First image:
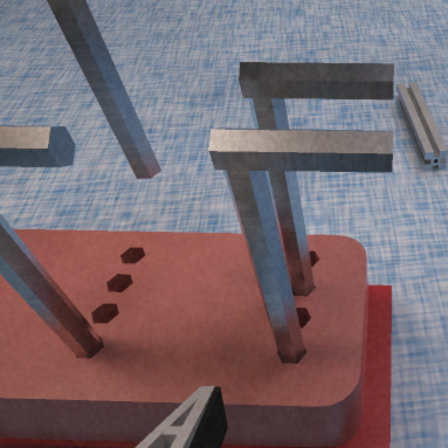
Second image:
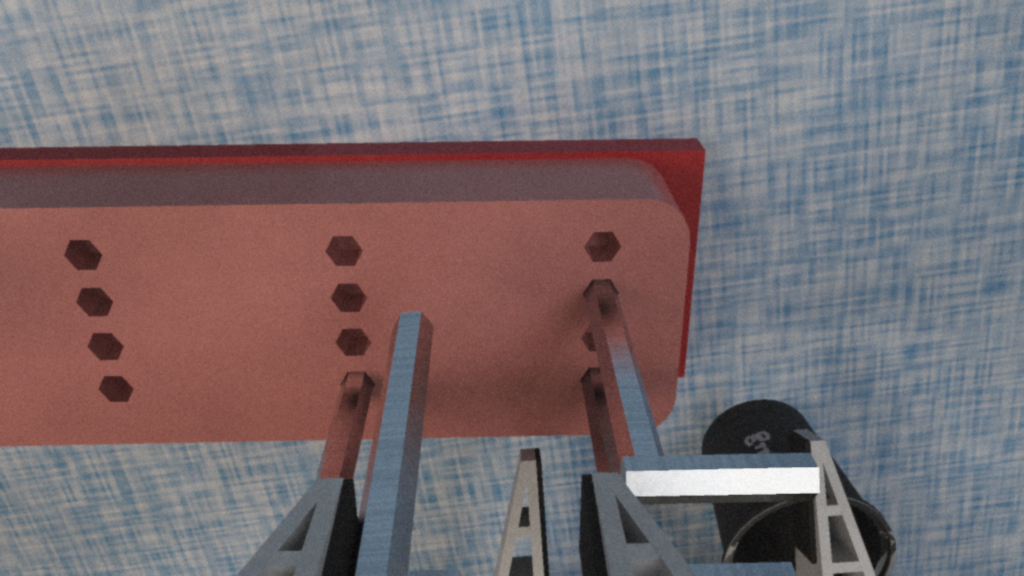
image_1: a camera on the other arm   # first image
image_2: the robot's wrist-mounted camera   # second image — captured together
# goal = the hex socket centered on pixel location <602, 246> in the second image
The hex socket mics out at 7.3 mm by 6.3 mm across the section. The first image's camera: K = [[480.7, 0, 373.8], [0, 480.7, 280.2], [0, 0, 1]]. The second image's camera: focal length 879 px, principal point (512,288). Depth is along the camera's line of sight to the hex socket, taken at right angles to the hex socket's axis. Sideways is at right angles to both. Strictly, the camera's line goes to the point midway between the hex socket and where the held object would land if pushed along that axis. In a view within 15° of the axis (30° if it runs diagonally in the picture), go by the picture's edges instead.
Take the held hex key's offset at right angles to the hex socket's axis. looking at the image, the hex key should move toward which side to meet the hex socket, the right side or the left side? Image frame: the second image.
the right side
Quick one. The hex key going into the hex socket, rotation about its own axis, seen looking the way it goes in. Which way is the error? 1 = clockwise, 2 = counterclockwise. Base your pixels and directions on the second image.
2
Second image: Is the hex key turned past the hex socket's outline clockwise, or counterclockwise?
counterclockwise
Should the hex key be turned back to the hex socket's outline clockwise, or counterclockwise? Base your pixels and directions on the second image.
clockwise
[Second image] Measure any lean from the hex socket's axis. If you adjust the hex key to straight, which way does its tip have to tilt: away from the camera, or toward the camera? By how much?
Away from the camera, 2 degrees
